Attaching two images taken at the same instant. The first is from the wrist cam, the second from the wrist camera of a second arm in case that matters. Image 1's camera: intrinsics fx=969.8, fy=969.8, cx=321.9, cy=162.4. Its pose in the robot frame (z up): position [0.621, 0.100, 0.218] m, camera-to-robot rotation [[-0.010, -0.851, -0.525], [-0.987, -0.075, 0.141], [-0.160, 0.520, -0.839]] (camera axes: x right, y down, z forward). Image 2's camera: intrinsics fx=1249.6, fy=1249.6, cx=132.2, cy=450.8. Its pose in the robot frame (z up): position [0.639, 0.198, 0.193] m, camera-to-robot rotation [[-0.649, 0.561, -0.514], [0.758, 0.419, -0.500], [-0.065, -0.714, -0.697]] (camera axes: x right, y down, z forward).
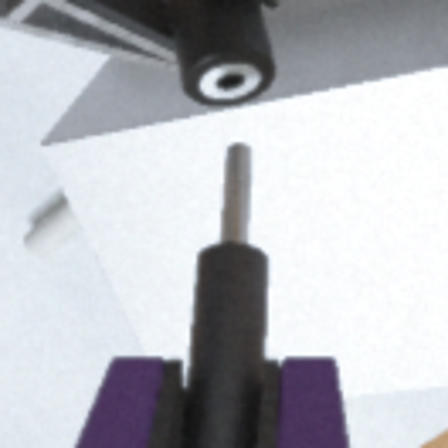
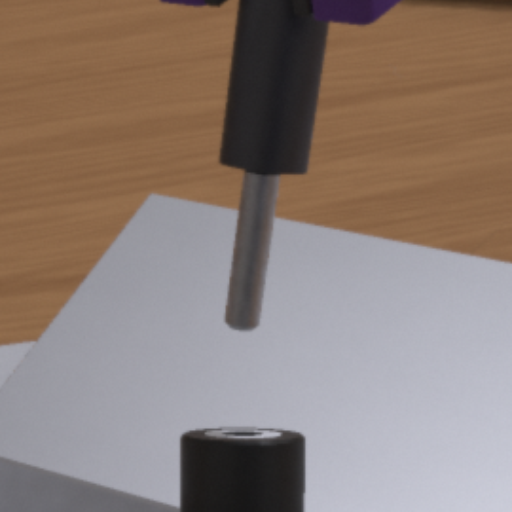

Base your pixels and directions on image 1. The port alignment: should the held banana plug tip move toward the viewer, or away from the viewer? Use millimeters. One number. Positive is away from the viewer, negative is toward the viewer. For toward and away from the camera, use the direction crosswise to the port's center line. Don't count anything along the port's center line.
1.7
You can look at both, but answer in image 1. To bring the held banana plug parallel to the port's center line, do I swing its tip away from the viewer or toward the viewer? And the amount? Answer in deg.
6° toward
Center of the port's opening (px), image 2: (242,434)
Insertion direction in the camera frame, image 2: [0.00, 0.99, 0.13]
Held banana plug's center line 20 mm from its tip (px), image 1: (232,273)
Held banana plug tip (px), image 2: (241,327)
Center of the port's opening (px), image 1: (230,81)
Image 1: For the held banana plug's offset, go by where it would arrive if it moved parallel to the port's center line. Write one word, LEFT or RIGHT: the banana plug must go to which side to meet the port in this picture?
RIGHT
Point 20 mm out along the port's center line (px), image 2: (244,259)
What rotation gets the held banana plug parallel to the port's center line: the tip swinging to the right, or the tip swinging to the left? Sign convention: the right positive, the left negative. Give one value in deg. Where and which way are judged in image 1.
-13
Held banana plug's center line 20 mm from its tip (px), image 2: (265,148)
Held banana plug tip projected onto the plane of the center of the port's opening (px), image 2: (239,435)
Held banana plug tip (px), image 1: (239,147)
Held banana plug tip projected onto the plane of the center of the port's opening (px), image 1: (224,76)
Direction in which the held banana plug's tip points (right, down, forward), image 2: [-0.10, 0.93, 0.35]
